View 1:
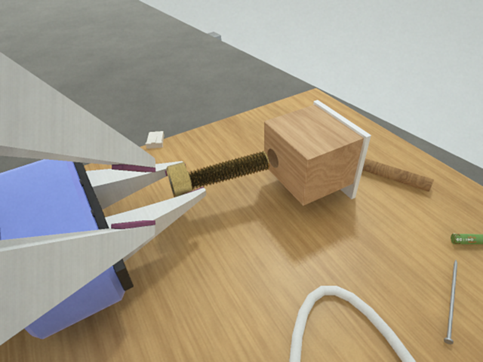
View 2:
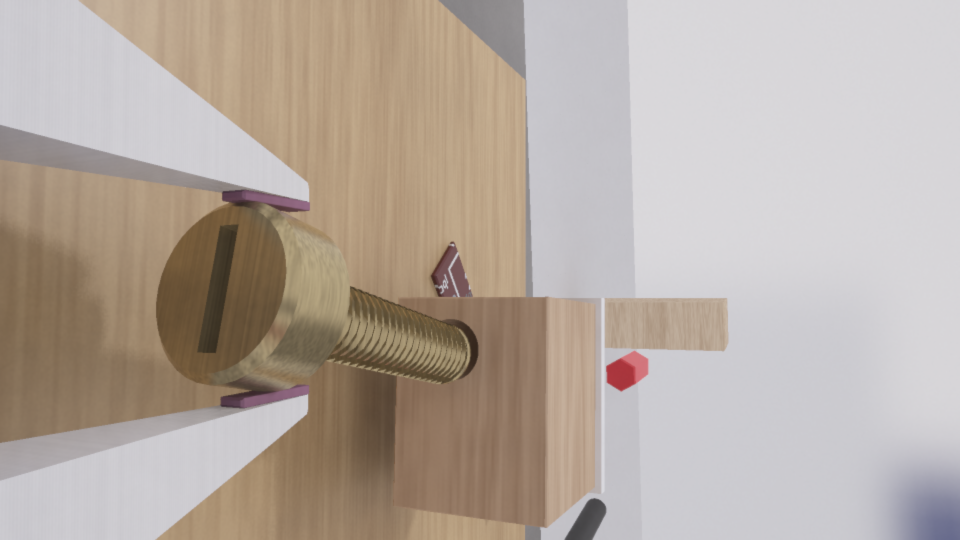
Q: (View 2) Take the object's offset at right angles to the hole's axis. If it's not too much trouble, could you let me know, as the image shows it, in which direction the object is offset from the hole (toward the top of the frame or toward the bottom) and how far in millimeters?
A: Toward the bottom of the frame, 1.1 mm
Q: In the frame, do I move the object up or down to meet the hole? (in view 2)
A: up
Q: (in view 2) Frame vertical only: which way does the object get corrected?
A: Toward the top
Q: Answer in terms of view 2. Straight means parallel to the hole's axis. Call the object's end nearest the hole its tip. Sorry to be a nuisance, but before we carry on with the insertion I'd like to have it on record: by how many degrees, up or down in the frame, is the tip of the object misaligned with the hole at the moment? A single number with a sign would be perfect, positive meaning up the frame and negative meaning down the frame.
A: -9.6°
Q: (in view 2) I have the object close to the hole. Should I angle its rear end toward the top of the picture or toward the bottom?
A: Bottom
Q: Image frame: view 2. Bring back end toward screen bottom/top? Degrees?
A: Toward screen bottom, 9.6°
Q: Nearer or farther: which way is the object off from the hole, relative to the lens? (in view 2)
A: Nearer
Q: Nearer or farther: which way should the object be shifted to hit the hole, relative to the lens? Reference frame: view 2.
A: Farther
